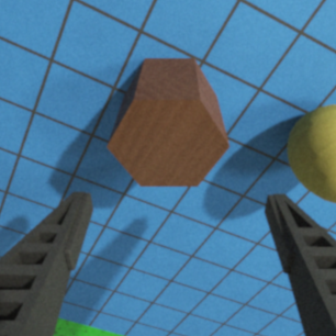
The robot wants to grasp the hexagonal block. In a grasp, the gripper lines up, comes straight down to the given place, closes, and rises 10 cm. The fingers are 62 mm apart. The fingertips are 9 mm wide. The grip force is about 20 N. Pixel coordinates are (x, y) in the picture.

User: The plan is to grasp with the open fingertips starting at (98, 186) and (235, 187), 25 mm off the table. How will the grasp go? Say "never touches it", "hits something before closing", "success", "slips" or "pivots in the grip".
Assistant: never touches it
